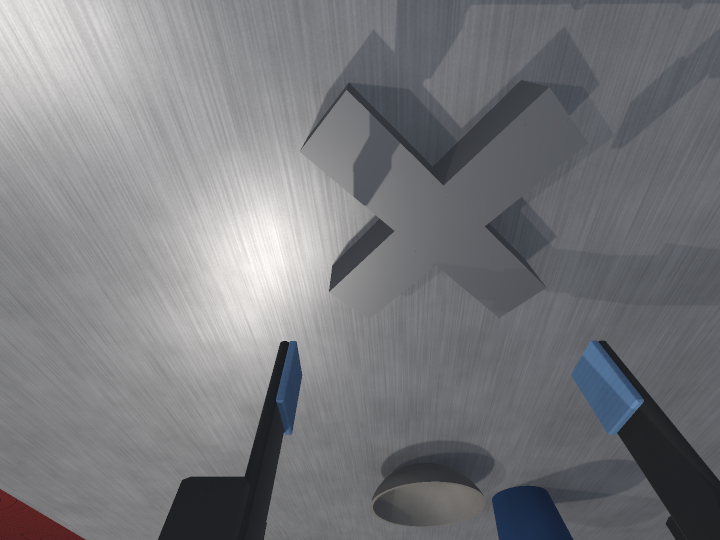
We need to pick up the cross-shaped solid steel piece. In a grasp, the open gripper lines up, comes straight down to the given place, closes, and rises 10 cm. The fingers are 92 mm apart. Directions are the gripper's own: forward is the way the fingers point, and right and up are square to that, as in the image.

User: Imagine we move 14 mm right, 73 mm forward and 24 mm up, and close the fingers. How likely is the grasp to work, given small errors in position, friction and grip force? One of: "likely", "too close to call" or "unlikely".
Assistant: too close to call
